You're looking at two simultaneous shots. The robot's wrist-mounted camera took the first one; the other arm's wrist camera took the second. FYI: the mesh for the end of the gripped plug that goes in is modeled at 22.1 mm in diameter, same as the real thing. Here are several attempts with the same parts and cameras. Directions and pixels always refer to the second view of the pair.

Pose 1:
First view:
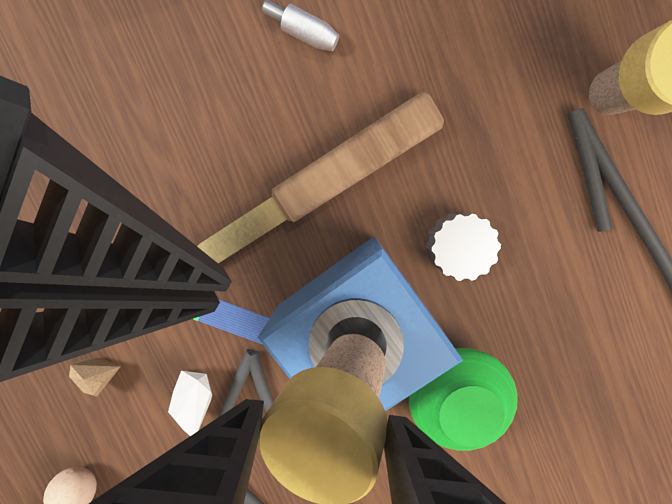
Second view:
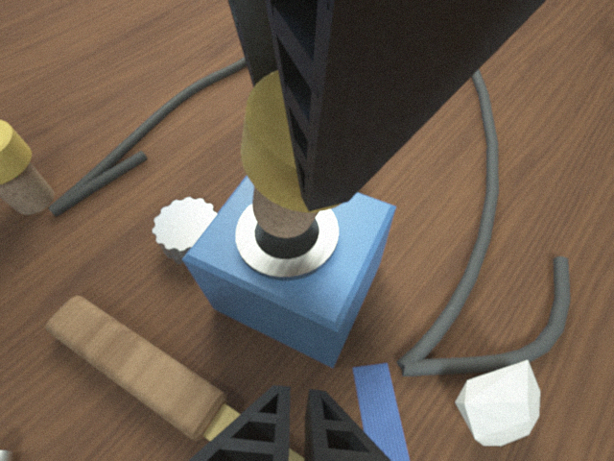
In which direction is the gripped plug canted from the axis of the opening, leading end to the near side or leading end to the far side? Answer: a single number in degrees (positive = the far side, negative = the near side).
11
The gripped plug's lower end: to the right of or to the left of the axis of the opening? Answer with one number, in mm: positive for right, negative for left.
-0.1
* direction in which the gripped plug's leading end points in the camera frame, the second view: [-0.23, 0.38, 0.89]
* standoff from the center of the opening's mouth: 12.8 mm

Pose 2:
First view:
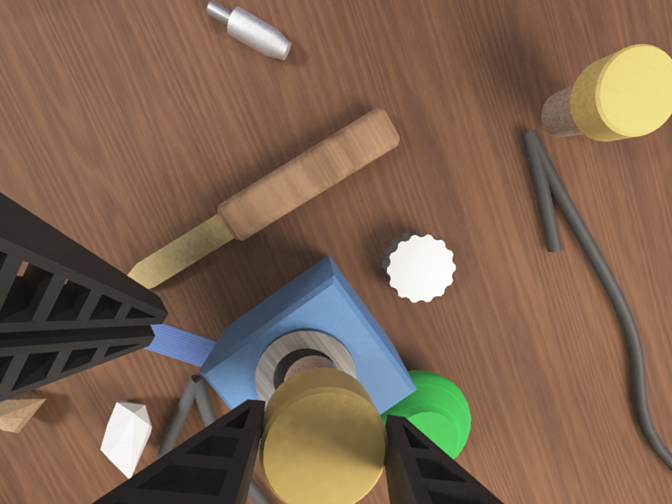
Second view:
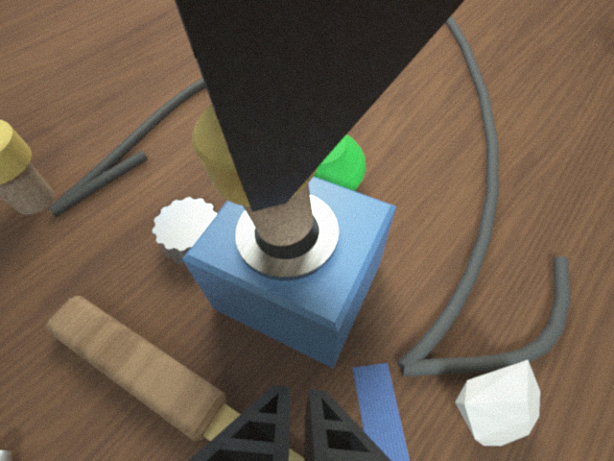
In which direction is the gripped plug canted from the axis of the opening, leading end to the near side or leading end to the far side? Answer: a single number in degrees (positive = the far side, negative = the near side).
-1
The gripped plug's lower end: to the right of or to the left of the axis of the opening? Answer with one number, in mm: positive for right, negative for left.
-0.3
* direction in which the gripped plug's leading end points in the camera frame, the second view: [0.15, 0.54, 0.83]
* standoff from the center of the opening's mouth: 2.6 mm

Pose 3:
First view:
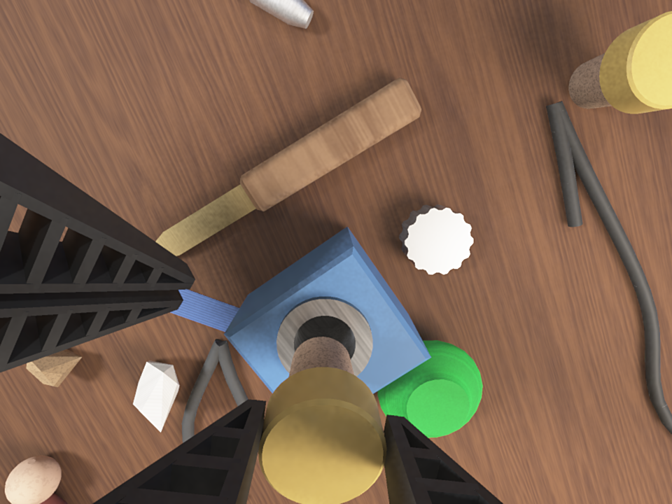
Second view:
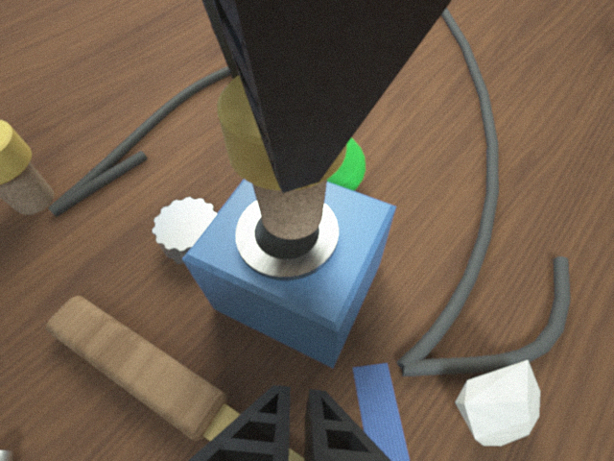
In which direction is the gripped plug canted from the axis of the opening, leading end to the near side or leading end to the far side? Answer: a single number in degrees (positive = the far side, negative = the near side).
-2
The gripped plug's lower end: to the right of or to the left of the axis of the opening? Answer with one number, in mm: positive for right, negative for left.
2.4
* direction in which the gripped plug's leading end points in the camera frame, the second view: [0.01, 0.57, 0.82]
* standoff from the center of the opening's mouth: 9.9 mm

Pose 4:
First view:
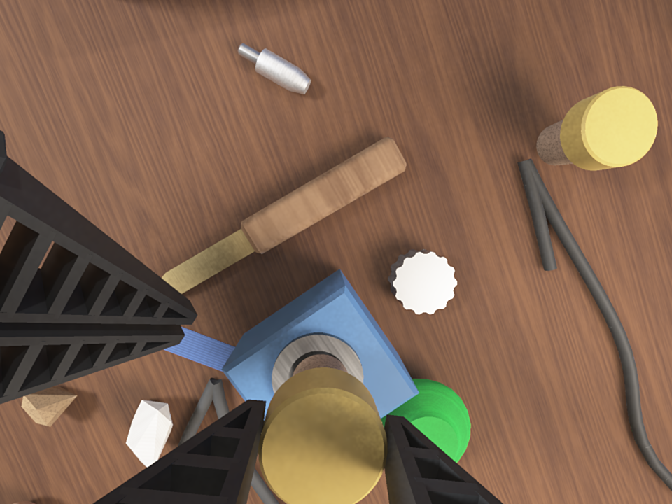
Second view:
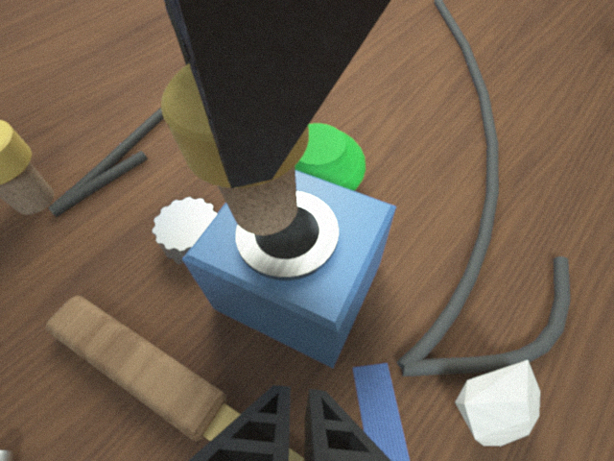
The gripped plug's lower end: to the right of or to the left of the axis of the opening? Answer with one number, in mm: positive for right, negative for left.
-5.7
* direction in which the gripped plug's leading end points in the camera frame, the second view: [0.07, 0.53, 0.85]
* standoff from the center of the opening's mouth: 15.6 mm

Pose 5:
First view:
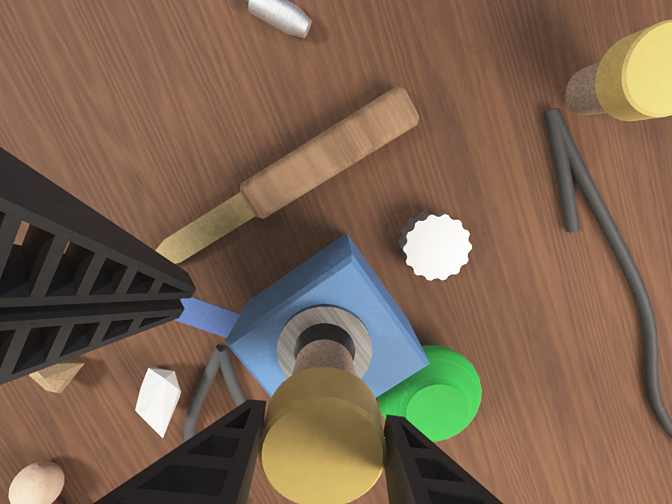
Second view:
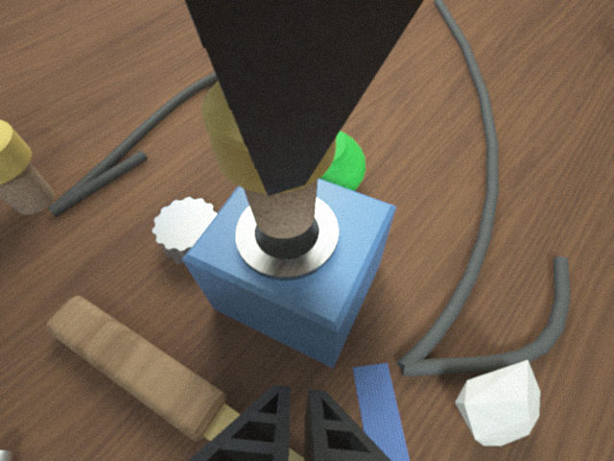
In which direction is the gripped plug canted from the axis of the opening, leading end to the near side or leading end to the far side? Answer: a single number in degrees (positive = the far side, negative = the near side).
0
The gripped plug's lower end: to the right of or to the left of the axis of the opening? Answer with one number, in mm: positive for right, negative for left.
0.0
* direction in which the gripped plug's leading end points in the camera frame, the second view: [0.02, 0.54, 0.84]
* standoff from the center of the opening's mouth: 10.8 mm
